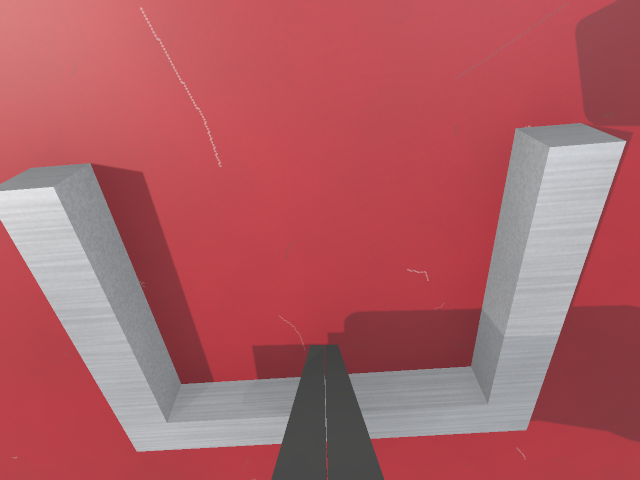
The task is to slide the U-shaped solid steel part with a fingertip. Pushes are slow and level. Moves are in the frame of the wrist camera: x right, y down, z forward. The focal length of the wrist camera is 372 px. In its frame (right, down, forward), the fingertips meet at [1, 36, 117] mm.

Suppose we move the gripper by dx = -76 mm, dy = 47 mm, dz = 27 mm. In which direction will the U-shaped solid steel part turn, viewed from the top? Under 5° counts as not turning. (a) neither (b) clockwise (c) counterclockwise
c

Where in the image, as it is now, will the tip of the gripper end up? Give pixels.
[126, 453]

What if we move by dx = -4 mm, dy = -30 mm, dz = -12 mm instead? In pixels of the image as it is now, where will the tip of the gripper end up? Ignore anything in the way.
[309, 260]

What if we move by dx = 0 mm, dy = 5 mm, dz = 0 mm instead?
[324, 370]
